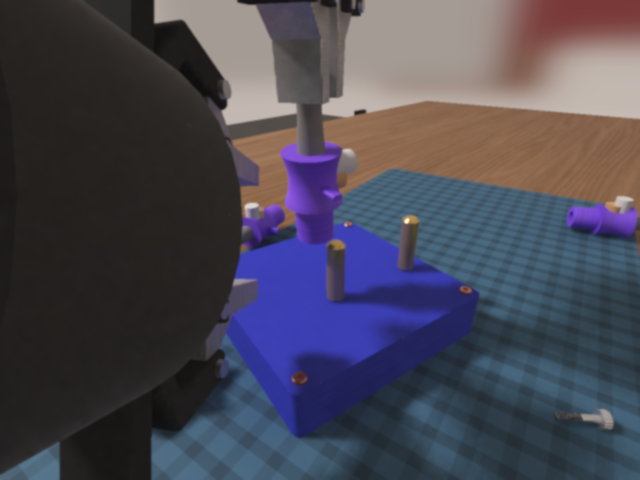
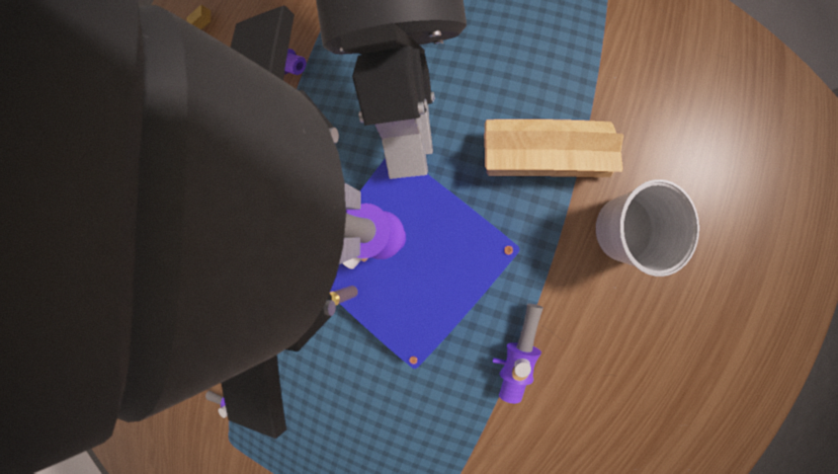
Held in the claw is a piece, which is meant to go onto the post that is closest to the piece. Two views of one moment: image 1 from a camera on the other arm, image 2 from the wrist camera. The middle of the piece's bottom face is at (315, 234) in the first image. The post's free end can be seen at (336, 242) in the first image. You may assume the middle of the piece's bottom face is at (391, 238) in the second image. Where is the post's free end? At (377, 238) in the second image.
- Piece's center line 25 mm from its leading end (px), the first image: (312, 181)
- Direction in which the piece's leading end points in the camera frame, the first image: [0.03, 0.83, 0.56]
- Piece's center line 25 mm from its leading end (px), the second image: (374, 233)
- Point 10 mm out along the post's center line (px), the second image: (370, 238)
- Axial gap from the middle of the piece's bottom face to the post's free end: 0.003 m
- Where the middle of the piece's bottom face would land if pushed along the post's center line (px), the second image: (393, 237)
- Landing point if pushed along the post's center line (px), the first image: (315, 240)

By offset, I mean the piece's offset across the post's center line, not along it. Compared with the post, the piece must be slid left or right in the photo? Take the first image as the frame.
Right

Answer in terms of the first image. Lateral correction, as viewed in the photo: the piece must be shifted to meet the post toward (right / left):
Right

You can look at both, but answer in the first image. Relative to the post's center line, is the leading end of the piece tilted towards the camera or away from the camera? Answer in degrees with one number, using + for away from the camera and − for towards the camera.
6

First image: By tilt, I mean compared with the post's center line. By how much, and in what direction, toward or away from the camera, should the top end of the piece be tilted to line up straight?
6° away from the camera

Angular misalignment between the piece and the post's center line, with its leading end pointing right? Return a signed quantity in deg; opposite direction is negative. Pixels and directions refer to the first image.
1

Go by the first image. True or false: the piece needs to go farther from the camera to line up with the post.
False

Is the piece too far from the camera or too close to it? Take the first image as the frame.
Too far from the camera, by 2 mm.
